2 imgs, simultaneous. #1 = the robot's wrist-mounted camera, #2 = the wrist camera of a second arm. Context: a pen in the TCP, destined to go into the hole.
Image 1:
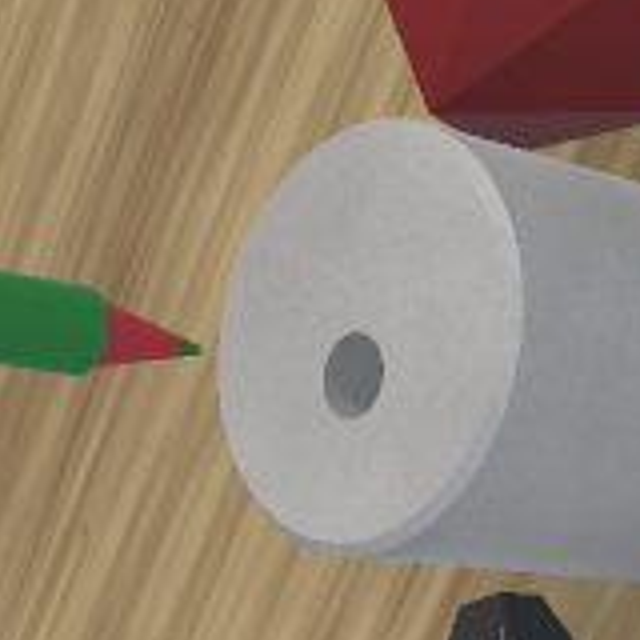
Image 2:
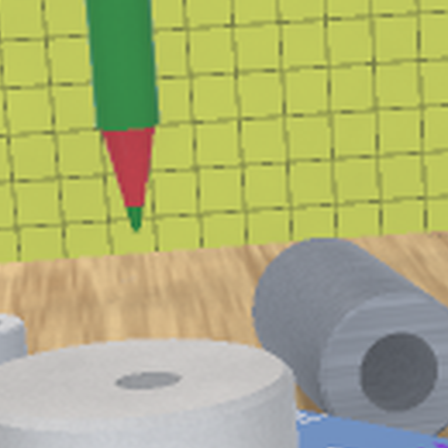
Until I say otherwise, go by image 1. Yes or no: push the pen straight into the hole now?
Yes. It's lined up and straight, so push it straight in.
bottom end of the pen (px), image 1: x=199, y=350
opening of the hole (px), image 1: x=352, y=376
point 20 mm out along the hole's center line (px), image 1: x=203, y=351
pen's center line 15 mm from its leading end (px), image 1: x=73, y=329
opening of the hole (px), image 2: x=148, y=380
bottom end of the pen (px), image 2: x=136, y=231
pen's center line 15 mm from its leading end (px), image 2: x=127, y=118
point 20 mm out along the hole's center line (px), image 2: x=136, y=235
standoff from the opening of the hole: 20.5 mm
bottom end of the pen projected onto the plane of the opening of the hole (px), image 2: x=148, y=380
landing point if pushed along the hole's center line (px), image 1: x=353, y=375
